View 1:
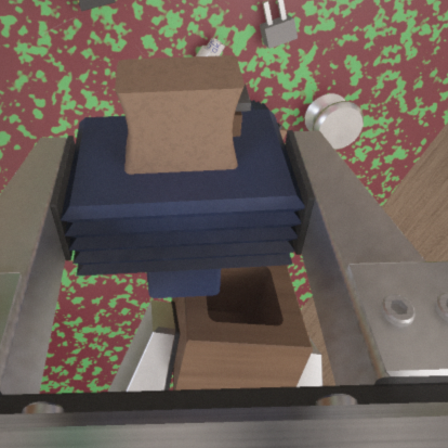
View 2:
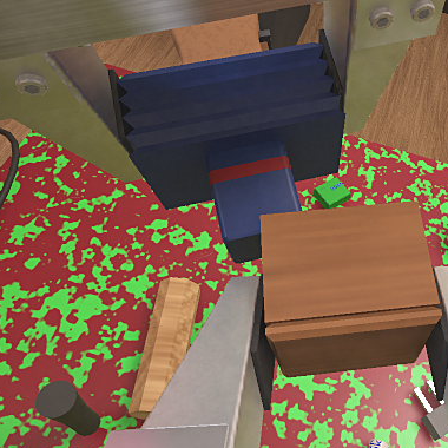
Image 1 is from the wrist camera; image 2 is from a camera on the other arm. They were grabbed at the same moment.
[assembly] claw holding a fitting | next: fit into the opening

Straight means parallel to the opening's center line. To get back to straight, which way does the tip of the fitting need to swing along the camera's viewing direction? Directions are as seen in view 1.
Toward the camera

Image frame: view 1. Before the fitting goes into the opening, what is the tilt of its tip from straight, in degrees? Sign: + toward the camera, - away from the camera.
-11.3°

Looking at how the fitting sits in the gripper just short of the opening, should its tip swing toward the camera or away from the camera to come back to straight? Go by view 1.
Its tip should swing 11.3° toward the camera.

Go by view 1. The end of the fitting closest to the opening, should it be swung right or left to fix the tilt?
It should be swung left.

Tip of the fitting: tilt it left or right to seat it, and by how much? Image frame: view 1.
Left by 6.1°

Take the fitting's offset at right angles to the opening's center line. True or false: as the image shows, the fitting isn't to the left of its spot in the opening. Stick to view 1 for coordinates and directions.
False
